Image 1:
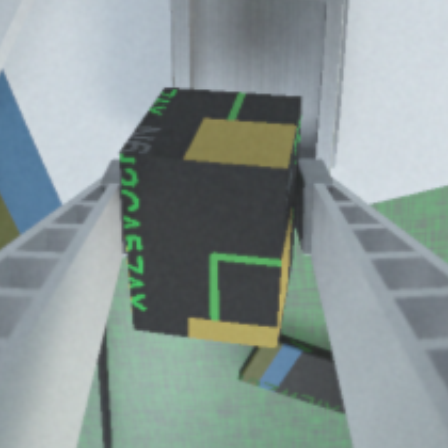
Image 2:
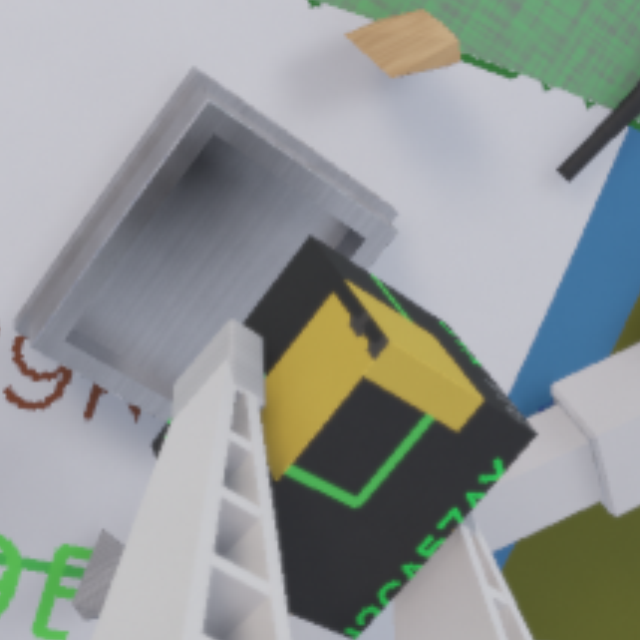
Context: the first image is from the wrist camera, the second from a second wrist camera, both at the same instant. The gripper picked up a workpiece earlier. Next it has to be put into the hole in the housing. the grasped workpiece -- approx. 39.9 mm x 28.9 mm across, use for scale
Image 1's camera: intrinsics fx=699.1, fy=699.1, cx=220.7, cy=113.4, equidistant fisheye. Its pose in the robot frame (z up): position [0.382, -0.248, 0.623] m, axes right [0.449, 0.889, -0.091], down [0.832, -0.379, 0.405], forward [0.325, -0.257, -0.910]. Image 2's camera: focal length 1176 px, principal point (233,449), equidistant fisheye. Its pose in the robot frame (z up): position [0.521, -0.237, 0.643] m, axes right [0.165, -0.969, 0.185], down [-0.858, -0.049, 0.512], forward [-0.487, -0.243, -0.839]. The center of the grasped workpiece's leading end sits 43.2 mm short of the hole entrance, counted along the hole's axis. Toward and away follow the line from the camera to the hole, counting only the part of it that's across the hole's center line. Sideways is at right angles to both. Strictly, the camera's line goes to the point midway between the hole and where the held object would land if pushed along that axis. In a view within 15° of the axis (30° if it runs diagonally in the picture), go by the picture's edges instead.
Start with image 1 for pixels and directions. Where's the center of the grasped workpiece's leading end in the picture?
(231,176)
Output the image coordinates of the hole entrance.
(255,81)
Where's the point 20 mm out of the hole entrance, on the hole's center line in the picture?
(251,111)
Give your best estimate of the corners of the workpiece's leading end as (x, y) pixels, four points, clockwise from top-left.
(164,86), (302,96), (293,257), (170,244)
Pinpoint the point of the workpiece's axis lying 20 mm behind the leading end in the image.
(214,224)
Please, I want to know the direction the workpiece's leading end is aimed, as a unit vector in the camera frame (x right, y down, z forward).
[0.18, -0.39, 0.90]
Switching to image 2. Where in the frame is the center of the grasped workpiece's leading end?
(300,382)
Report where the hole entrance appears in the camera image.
(215,288)
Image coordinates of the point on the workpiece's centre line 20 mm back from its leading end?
(343,456)
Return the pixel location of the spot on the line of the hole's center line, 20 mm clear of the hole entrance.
(235,335)
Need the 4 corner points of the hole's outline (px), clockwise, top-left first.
(213,133), (366,239), (217,427), (63,340)
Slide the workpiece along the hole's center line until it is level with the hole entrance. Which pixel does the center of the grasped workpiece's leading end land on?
(246,273)
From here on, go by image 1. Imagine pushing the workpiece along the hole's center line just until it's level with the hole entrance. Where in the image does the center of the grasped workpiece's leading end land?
(244,100)
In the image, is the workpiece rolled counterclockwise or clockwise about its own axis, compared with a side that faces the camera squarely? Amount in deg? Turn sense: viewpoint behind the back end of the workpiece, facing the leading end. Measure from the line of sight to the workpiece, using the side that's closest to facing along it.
17° counterclockwise
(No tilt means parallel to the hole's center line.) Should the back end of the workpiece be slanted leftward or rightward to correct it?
It should be slanted rightward.
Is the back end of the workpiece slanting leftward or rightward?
It slants leftward.
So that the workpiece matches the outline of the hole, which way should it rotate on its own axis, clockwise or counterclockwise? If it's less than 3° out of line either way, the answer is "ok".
ok
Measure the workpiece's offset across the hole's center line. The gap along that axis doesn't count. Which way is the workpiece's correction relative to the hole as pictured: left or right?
Right
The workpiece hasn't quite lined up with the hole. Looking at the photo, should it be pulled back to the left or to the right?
It should be pulled back to the right.
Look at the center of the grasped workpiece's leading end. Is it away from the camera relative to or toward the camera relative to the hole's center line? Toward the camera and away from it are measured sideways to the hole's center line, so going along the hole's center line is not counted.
away
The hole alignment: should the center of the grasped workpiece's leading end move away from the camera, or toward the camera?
toward
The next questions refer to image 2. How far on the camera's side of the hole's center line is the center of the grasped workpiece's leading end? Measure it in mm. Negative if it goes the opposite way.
0.2
